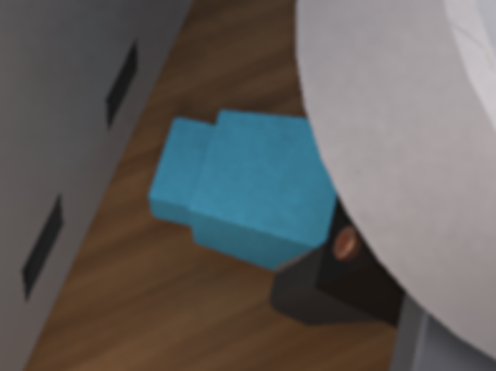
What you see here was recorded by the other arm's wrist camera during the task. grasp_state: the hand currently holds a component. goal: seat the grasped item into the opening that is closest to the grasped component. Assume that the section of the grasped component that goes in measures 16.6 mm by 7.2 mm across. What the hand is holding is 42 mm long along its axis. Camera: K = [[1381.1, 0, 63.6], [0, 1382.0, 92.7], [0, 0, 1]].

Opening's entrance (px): [122, 83]
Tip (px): [163, 166]
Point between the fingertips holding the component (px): [315, 212]
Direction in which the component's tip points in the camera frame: [-0.94, -0.20, 0.28]
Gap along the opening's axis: 11 mm
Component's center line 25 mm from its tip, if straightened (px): [302, 196]
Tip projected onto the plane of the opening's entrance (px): [102, 153]

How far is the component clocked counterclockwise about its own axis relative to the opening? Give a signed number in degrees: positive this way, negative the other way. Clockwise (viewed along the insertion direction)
15

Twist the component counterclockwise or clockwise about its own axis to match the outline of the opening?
Clockwise
